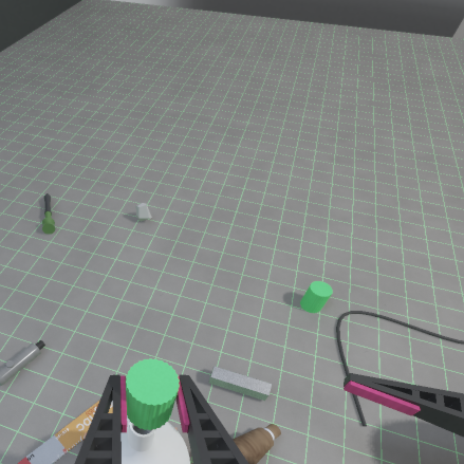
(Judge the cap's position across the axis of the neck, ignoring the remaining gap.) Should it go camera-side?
No.

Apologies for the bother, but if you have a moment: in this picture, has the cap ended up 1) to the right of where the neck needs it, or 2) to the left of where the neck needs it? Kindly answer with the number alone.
1

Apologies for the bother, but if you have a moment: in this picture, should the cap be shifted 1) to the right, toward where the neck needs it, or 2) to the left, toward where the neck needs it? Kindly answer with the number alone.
2

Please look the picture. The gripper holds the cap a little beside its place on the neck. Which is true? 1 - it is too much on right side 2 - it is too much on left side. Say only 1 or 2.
1
